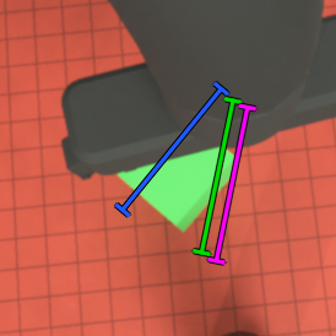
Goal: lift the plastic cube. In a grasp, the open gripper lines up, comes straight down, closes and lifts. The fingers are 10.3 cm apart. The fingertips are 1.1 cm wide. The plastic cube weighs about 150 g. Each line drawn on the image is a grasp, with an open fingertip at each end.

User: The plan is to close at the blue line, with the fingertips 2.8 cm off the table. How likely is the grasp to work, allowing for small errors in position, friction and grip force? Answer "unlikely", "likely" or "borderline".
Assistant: likely
